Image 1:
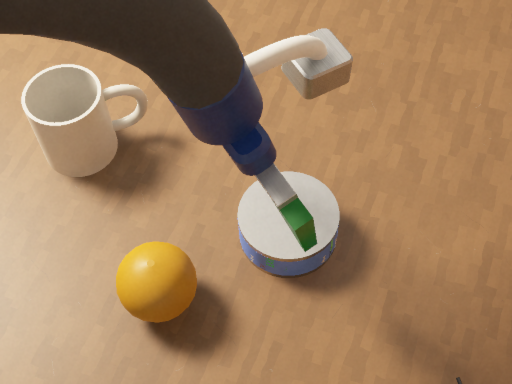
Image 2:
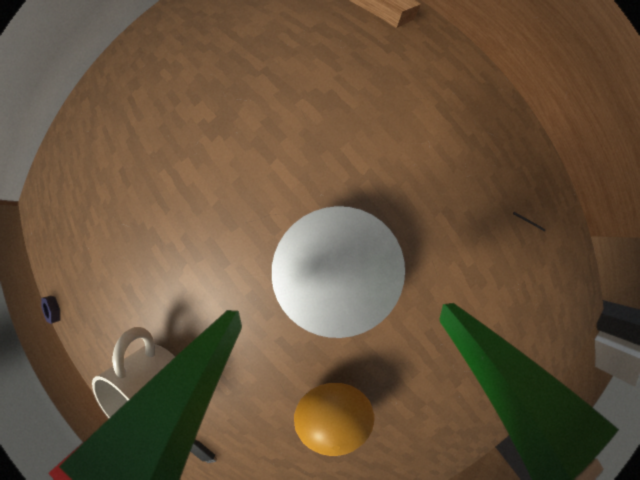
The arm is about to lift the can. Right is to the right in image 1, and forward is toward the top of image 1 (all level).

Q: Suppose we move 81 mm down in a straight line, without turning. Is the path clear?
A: No.
